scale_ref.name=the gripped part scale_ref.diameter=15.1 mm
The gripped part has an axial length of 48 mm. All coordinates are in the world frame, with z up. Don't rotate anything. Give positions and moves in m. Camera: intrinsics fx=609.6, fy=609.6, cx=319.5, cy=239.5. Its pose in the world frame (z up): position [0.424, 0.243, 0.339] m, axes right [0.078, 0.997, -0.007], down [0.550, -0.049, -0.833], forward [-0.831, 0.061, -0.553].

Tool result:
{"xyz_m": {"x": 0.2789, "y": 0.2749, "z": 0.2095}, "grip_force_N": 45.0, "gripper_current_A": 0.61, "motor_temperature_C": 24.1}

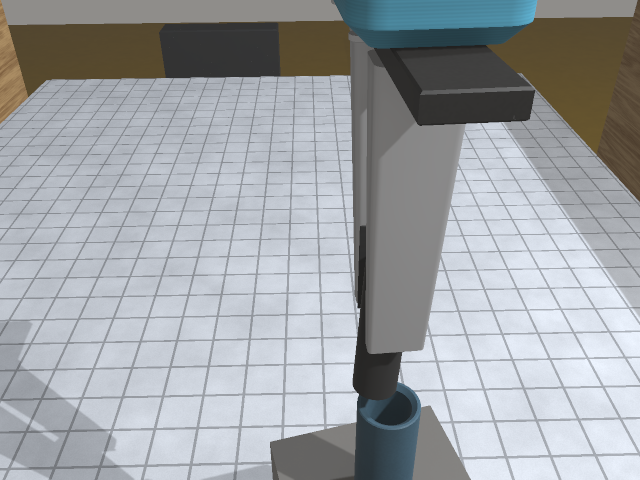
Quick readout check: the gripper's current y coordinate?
0.2749 m

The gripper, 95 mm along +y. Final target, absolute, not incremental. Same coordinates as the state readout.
{"x": 0.2789, "y": 0.3699, "z": 0.2095}
